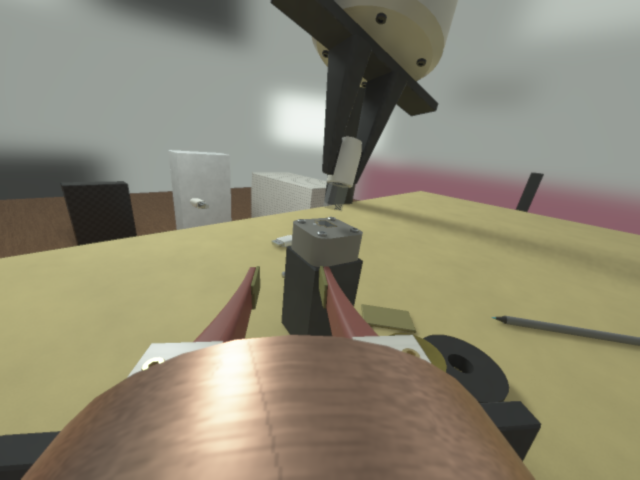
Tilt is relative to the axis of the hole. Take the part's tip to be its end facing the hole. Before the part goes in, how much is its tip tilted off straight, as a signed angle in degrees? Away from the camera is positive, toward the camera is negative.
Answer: -16°
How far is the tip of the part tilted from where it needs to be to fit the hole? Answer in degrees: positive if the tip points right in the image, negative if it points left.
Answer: -7°
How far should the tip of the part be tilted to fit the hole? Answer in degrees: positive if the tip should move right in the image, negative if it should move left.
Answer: +7°
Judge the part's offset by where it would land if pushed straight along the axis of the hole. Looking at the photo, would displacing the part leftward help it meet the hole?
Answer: Yes
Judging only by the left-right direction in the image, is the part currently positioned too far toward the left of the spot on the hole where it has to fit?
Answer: No
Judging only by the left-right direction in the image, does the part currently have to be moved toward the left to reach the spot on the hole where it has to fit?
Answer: Yes
